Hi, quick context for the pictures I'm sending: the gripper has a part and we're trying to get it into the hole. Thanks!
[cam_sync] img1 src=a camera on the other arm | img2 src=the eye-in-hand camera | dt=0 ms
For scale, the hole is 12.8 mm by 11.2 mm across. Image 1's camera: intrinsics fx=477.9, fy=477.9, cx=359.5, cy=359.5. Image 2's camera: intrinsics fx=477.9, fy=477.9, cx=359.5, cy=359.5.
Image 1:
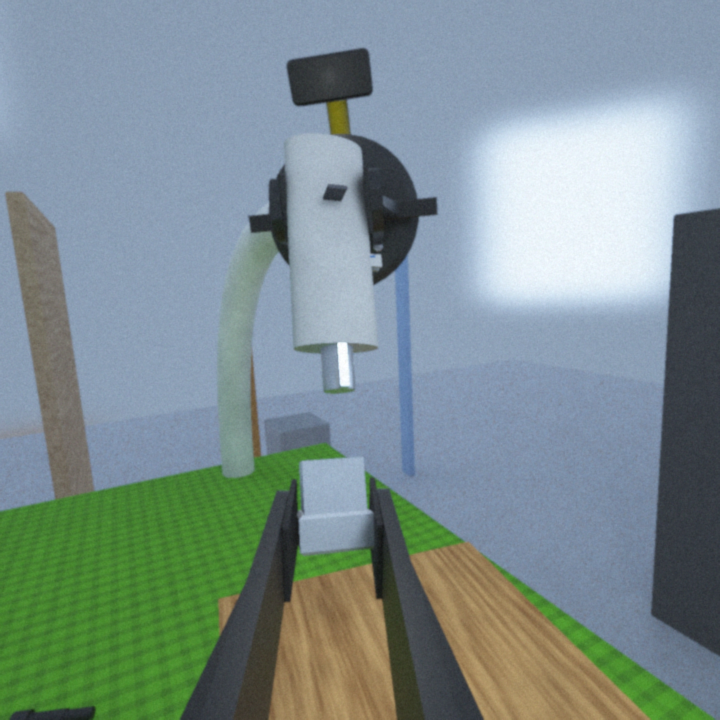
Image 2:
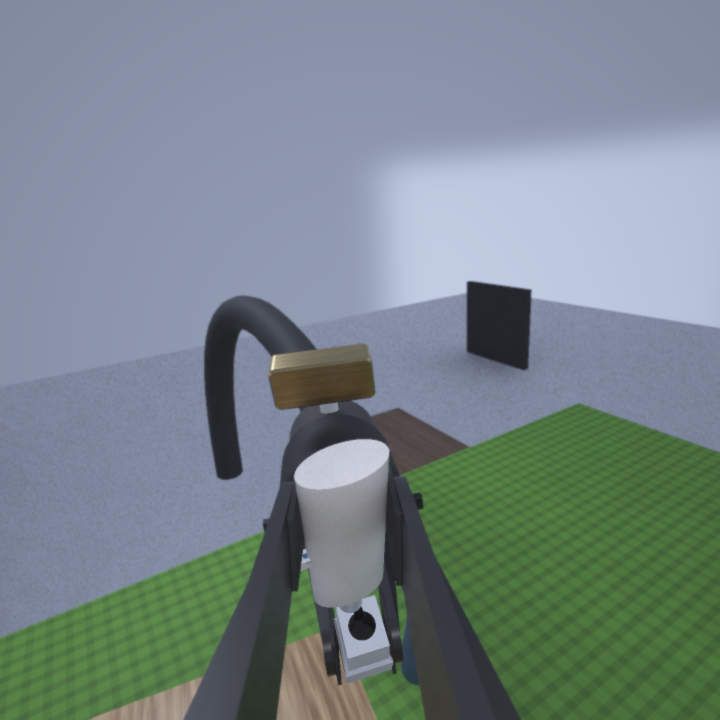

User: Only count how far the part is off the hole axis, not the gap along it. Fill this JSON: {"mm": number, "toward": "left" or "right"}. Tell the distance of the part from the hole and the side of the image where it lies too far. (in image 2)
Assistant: {"mm": 4.4, "toward": "left"}

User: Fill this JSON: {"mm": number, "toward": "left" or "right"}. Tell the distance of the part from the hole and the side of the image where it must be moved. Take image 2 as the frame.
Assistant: {"mm": 4.4, "toward": "right"}

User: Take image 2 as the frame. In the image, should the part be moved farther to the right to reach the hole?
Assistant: Yes

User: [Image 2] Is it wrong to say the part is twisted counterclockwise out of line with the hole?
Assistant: No

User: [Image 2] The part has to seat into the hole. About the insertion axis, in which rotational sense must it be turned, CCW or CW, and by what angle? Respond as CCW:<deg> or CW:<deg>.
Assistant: CW:7.8

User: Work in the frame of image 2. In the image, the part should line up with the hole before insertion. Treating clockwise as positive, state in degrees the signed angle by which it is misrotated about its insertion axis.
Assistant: -7.8°

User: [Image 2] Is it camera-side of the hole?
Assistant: No.
